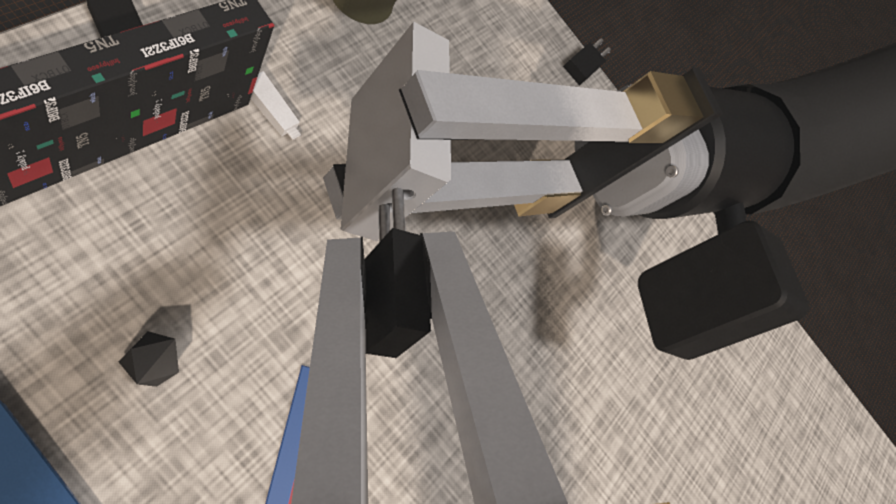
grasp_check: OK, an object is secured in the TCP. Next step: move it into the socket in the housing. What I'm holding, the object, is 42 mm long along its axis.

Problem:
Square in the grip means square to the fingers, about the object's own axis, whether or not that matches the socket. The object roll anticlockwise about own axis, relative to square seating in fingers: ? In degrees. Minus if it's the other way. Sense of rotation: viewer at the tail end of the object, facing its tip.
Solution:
-28

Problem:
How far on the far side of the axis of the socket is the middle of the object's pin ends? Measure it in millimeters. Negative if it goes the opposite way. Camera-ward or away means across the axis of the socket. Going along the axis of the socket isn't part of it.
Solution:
-2

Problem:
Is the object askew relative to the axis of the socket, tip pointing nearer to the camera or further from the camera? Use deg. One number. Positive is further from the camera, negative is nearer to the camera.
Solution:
4

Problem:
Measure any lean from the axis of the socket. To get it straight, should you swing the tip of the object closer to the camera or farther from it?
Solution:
closer

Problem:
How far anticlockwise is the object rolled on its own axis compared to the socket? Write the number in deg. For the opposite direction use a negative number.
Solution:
3

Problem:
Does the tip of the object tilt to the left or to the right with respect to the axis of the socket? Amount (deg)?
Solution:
Left, 4°

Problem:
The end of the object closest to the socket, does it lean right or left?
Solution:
It leans left.
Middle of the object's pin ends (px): [390, 199]
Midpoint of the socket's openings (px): [399, 201]
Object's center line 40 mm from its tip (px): [396, 335]
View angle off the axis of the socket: 57°
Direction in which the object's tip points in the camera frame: [-0.08, -0.85, 0.52]
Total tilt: 5°
